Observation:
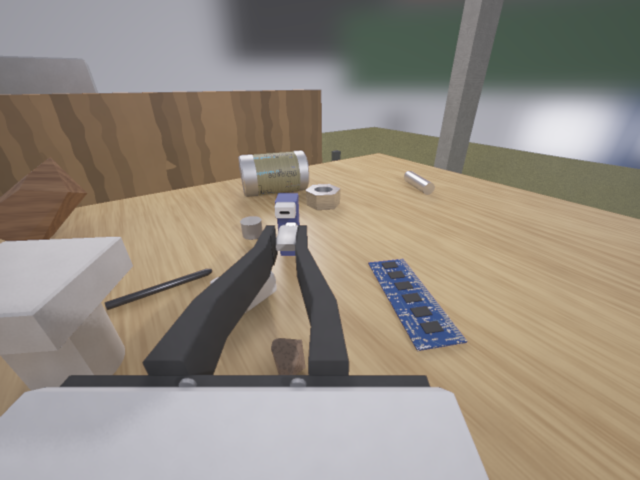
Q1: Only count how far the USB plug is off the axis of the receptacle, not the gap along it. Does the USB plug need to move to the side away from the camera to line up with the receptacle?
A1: Yes
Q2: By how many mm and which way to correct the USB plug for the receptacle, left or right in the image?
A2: 7.4 mm left
